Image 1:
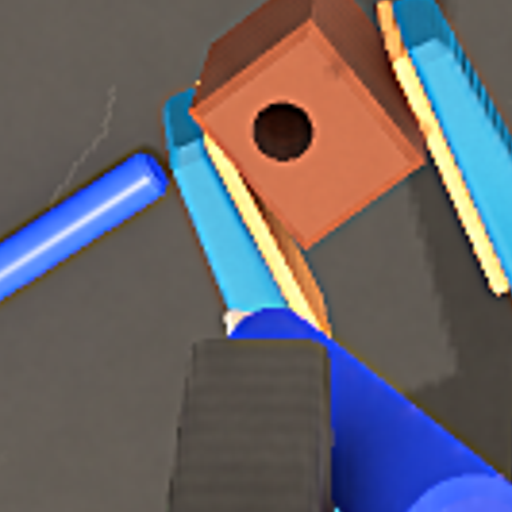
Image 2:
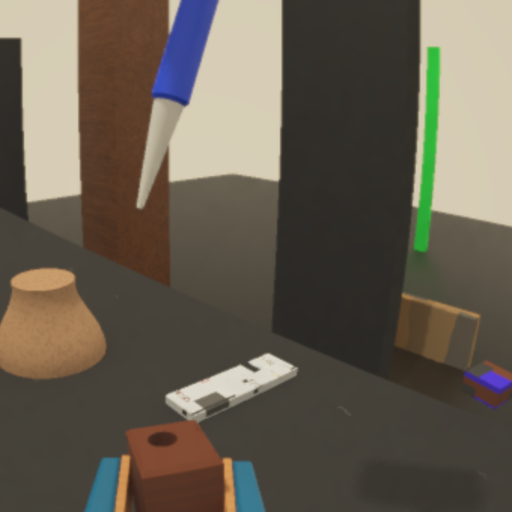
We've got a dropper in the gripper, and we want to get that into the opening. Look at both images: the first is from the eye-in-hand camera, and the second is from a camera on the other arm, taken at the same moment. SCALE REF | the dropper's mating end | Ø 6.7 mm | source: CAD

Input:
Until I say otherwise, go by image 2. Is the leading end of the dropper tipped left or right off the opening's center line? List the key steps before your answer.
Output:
Leading end at [139, 208]
30 mm back along its center line: [177, 75]
If it were straight, that would be at [133, 66]
The difference has a component of 43.8 px right
At about 4.67 px/mm, that's 43.8 / 4.67 = 9.4 mm
Its back end leans asin(9.4 / 30) = 18° that way, so its leading end points left
So: left
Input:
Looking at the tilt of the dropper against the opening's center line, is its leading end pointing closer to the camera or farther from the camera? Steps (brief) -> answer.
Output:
If it were straight, the dropper would be seen about 85° from end-on
It's seen about 91° from end-on
Its back end leans 91 - 85 = 6° farther from the camera, so its leading end points closer to the camera
So: closer
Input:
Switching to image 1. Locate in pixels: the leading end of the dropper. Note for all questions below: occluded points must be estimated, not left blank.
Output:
[232, 316]
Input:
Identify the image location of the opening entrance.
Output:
[282, 131]
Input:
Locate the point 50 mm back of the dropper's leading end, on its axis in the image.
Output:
[329, 411]
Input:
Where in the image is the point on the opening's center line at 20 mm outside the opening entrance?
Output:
[271, 188]
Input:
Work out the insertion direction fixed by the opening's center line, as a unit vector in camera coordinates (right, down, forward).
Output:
[-0.01, -0.44, 0.90]
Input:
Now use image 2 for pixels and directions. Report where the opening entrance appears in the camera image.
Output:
[162, 439]
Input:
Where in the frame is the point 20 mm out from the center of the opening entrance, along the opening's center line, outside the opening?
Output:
[156, 363]
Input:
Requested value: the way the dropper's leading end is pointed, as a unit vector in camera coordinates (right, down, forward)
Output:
[-0.26, 0.97, -0.02]
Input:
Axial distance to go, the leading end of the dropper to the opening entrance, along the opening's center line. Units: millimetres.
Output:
55.0 mm
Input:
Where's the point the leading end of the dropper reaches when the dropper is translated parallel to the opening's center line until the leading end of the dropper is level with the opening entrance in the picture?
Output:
[155, 439]
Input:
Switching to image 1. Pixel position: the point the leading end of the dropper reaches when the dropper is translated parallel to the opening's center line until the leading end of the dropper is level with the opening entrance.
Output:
[270, 137]
